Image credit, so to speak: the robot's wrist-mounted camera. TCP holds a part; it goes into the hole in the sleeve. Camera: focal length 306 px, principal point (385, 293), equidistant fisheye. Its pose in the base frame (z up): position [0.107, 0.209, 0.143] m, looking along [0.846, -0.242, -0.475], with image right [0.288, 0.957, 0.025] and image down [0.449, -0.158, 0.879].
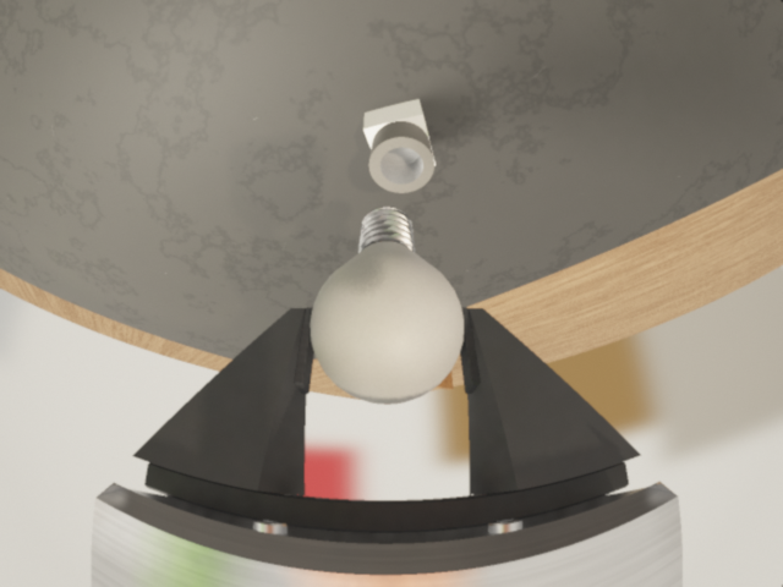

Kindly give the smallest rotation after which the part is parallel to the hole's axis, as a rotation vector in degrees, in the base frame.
[1, 0, 0]
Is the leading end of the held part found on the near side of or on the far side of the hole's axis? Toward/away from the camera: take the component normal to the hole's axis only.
far side
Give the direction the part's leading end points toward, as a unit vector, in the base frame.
[0.16, -0.02, -0.99]
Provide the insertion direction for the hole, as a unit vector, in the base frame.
[0.17, 0.00, -0.99]
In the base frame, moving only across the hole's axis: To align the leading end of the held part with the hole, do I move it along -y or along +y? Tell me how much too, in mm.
+y, 5.6 mm
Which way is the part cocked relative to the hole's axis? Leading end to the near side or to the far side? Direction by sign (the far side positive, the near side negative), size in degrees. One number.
0
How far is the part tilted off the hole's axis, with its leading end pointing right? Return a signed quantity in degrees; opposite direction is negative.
-1
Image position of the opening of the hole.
(401, 166)
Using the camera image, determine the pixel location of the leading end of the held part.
(386, 225)
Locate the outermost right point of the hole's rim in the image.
(423, 166)
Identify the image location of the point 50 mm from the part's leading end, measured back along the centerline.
(387, 369)
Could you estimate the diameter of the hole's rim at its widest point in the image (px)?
43 px
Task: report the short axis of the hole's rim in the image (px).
37 px
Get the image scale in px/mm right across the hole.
2.4
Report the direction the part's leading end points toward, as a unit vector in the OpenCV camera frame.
[0.00, -0.79, 0.61]
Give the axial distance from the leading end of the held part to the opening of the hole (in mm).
38.5 mm
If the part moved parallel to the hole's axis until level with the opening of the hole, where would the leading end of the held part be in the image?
(388, 168)
